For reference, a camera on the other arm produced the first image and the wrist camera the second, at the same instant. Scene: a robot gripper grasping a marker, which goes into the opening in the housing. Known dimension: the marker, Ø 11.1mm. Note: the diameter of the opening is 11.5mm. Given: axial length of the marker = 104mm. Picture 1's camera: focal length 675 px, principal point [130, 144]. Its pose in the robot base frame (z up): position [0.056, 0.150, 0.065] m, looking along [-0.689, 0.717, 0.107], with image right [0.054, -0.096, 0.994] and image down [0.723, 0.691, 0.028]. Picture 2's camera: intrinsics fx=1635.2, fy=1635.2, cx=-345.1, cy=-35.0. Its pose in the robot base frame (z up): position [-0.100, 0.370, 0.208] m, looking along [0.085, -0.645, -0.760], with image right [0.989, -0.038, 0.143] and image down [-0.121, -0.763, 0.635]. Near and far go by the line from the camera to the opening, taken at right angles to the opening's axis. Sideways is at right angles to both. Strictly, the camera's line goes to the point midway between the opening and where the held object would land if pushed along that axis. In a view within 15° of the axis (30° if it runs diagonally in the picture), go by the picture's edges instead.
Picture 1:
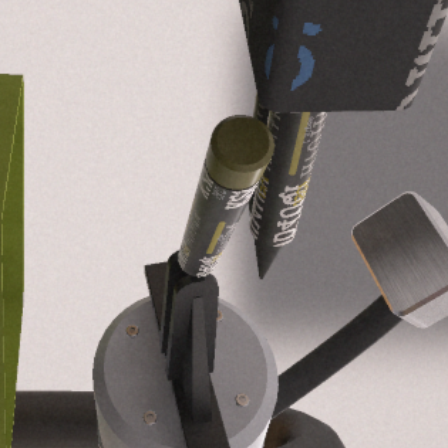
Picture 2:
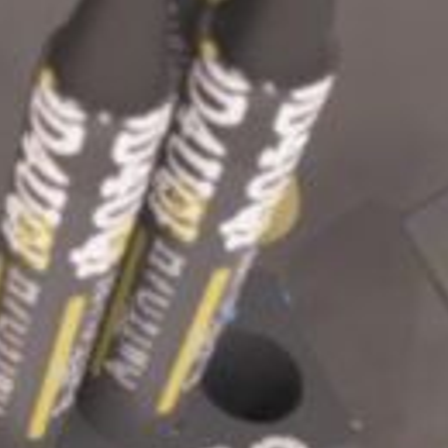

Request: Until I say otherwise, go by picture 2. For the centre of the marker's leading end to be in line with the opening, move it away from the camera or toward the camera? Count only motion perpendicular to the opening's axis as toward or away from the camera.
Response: toward
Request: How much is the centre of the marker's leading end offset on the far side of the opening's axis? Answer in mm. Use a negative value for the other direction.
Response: +12
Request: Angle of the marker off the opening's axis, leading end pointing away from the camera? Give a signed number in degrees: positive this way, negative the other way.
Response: +13
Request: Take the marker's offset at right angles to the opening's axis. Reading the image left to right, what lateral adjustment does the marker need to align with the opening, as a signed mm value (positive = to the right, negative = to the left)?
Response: +7 mm
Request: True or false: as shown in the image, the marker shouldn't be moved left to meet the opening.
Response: True
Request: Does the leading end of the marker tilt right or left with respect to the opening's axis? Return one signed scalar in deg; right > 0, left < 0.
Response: +15
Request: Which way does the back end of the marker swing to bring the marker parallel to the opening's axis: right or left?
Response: right
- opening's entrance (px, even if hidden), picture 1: [333, 76]
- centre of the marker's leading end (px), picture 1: [243, 140]
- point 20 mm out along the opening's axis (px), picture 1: [312, 158]
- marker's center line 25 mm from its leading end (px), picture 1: [224, 189]
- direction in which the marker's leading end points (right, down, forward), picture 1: [0.01, -0.40, -0.92]
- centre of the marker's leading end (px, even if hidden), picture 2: [246, 206]
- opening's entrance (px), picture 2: [249, 375]
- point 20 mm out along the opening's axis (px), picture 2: [298, 276]
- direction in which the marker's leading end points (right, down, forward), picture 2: [0.36, 0.61, 0.71]
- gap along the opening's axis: 12 mm
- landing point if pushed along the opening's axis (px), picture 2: [221, 265]
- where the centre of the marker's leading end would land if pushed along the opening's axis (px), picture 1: [250, 90]
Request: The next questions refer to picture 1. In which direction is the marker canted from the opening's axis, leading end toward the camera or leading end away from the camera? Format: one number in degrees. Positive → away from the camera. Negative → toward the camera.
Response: -19
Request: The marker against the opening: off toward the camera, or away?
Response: toward the camera
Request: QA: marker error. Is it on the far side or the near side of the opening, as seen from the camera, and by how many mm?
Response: Near side, 7 mm
